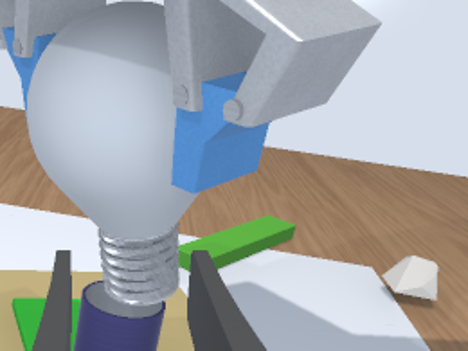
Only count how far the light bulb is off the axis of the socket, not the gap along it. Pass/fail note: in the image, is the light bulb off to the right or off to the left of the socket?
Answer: Off to the right
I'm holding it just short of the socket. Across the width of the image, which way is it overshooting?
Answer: To the right.
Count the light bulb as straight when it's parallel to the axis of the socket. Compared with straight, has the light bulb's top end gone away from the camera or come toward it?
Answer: Toward
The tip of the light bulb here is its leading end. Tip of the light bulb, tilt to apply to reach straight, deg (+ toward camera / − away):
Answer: 11°
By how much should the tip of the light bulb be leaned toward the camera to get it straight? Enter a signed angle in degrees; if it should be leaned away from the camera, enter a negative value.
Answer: 11°
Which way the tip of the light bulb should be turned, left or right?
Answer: It should be turned to the left.
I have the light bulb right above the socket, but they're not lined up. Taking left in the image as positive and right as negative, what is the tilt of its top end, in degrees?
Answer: 12°
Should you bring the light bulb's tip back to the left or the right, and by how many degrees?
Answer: The left, 12°
